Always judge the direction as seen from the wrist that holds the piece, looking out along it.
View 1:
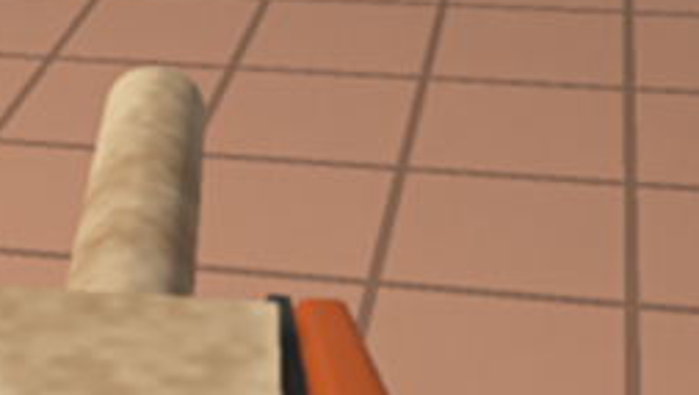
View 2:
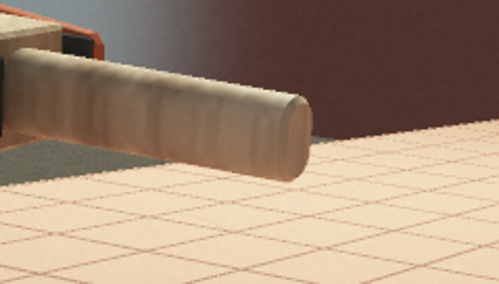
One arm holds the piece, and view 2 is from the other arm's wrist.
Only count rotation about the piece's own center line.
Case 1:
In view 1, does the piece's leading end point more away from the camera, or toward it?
away
